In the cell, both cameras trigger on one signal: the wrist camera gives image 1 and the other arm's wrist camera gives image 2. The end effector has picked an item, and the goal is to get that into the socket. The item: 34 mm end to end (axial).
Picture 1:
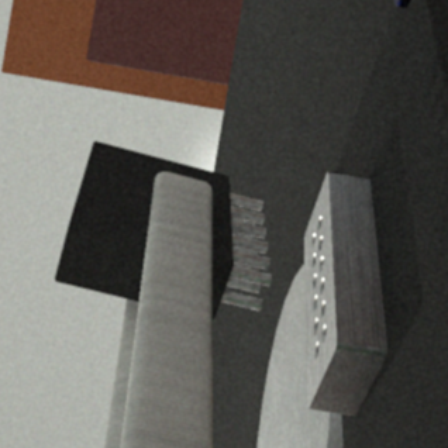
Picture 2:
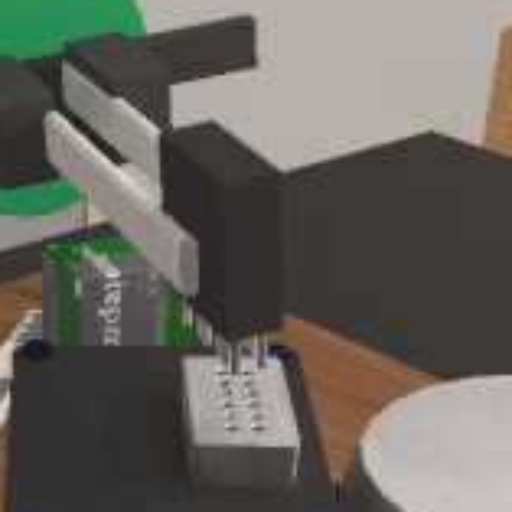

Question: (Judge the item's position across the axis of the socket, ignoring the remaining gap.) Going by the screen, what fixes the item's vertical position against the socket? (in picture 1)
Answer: Bring it lower
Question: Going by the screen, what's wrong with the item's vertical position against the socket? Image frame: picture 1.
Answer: It's high
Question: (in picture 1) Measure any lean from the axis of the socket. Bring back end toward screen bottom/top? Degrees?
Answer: Toward screen bottom, 5°
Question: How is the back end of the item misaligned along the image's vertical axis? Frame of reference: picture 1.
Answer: Tilted up
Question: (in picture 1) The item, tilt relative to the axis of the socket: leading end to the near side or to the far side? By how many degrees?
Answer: 4 deg to the far side
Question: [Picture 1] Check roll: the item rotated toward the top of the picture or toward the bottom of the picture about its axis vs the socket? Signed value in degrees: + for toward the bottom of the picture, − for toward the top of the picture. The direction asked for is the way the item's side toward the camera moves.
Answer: -18
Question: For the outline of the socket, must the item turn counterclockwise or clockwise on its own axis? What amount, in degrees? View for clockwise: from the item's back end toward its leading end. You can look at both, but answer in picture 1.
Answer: 18 deg clockwise
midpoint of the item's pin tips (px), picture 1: (261,252)
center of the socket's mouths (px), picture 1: (318,283)
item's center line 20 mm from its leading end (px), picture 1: (154,225)
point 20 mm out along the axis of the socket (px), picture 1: (210,266)
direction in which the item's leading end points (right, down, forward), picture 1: [0.96, 0.26, 0.11]
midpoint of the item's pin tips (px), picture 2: (224,344)
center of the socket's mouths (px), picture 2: (239,399)
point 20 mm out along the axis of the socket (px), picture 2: (248,295)
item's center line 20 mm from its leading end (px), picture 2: (220,235)
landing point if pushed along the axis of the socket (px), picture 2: (219,402)
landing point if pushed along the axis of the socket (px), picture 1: (323,262)
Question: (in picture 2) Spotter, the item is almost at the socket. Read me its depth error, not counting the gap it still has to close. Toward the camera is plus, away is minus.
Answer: +2.2 mm
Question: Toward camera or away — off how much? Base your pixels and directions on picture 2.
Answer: 2.2 mm toward the camera.
